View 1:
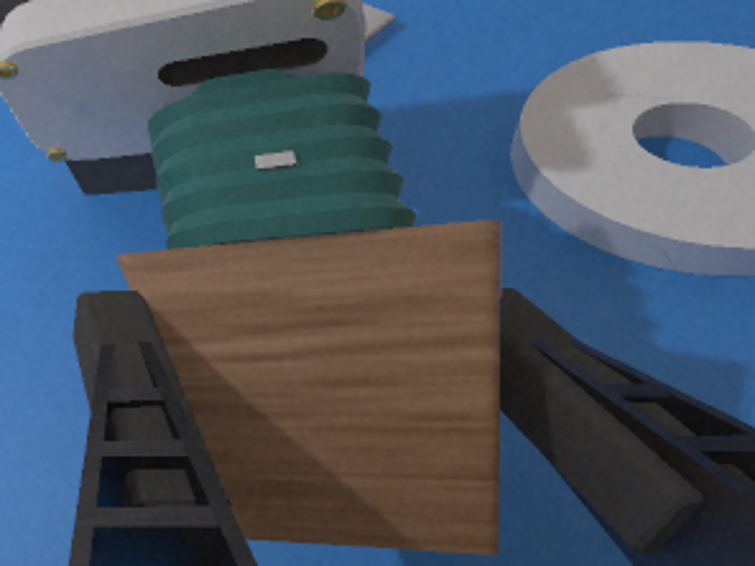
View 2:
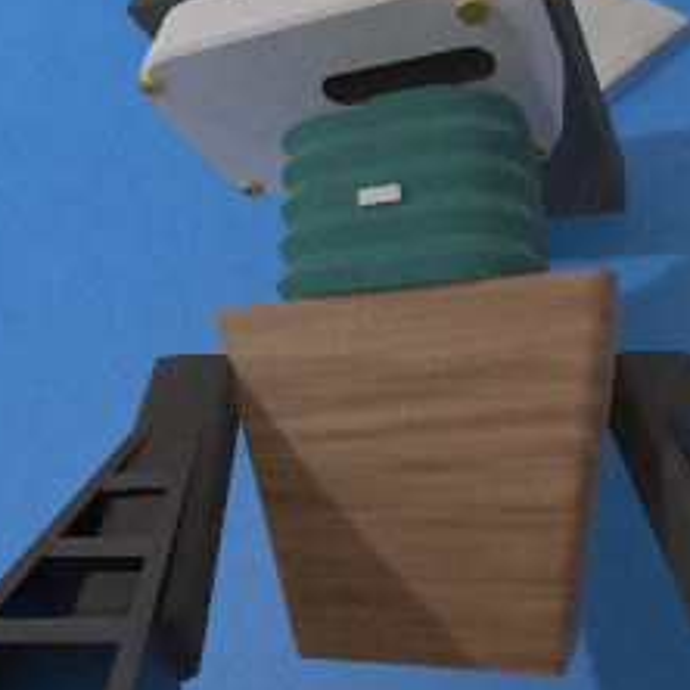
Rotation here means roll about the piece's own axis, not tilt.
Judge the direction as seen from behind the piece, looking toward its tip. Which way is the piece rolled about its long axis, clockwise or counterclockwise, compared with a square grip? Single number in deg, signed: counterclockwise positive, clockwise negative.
22
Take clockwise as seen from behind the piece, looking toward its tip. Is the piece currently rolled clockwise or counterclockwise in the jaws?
counterclockwise
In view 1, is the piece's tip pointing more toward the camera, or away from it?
away
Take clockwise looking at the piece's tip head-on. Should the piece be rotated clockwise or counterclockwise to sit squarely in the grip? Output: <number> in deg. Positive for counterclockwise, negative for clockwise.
22
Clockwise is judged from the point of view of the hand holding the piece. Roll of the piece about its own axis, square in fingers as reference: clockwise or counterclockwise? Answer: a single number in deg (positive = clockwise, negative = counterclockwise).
-22
